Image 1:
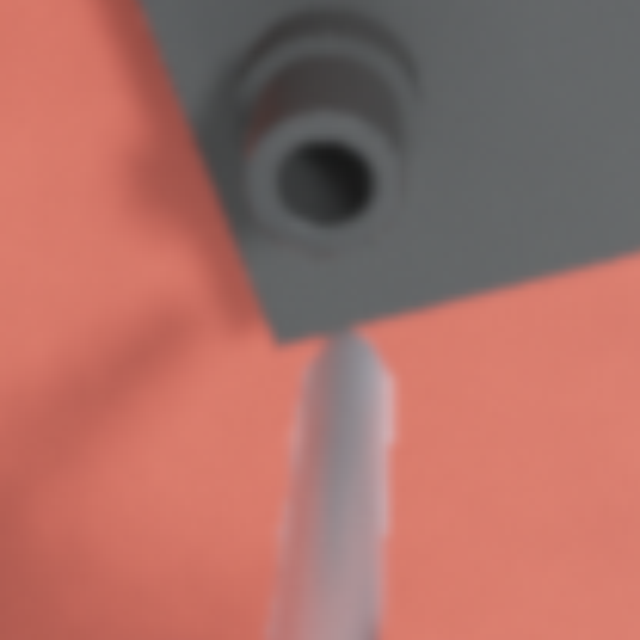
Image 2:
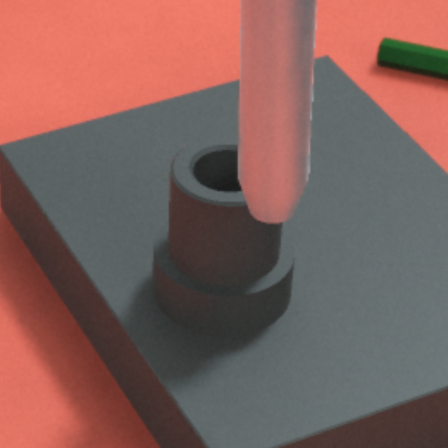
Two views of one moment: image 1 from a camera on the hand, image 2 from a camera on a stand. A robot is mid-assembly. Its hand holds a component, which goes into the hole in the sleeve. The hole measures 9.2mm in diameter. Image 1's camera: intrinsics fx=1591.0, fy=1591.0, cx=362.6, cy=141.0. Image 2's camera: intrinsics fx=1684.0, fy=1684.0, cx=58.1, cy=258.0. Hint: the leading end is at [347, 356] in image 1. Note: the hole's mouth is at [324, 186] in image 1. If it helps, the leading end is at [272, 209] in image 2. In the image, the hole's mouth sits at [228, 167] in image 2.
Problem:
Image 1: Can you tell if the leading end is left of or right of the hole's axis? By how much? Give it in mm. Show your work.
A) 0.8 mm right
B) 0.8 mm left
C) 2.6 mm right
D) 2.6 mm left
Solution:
Leading end at [347, 356], hole at [324, 186]
Gap along the axis ≈ 5.1 mm
Pushed straight in, it lands at [348, 327]
Its miss has a component of 27.7 px right
Scale that way ≈ 10.49 px/mm
Offset = 27.7 / 10.49 = 2.6 mm
Final answer: C
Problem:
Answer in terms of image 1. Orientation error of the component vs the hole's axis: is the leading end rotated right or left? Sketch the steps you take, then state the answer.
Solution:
Leading end at [347, 356]
30 mm back along its center line: [330, 569]
If it were straight, that would be at [344, 574]
The difference has a component of 13.6 px left
At about 12.89 px/mm, that's 13.6 / 12.89 = 1.1 mm
Its tail end leans asin(1.1 / 30) = 2° that way, so its leading end points right
Final answer: right
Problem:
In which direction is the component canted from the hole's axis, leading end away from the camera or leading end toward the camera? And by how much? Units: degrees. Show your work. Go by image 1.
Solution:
Leading end at [347, 356]
30 mm back along its center line: [330, 569]
If it were straight, that would be at [344, 574]
The difference has a component of 4.1 px toward the camera
At about 10.03 px/mm, that's 4.1 / 10.03 = 0.4 mm
Its tail end leans asin(0.4 / 30) = 1° that way, so its leading end points away from the camera
Final answer: away, 1 degree
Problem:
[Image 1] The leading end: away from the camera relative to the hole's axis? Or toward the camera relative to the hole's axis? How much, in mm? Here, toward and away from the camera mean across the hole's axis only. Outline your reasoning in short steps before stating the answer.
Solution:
Image 1: leading end at [347, 356], hole at [324, 186]
Image 2: leading end at [272, 209], hole at [228, 167]
Let g be the gap along the axis, d the offset away from image 1's camera, and s the offset to the right in image 1
s ≈ 2.6 mm
In image 1 it looks 15.9 mm out along the axis: 0.47 g + 0.88 d - 0.02 s = 15.9
In image 2 it looks -4.7 mm out along the axis: 0.8 g - 0.59 d + 0.12 s = -4.7
Solving: g = 5.1 mm, d = 15.4 mm
Final answer: away, 15.4 mm
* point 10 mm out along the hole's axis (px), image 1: [321, 240]
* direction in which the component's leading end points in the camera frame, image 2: [0.06, 0.77, 0.64]
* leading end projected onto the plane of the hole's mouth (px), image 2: [269, 241]
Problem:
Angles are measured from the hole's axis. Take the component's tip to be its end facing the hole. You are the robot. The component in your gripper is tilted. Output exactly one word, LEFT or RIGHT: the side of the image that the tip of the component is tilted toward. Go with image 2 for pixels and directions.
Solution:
RIGHT
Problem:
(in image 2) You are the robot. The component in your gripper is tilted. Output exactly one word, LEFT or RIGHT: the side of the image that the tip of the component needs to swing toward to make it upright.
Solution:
LEFT
